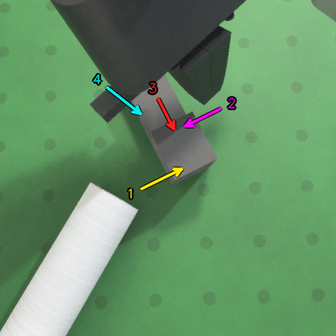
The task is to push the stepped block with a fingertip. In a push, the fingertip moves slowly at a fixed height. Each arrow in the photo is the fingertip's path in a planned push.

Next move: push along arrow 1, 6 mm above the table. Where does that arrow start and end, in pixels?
From (141, 188) to (181, 169)

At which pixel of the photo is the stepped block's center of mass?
(172, 134)

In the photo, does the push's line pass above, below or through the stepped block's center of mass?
Below it

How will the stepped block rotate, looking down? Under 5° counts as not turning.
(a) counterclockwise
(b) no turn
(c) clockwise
a
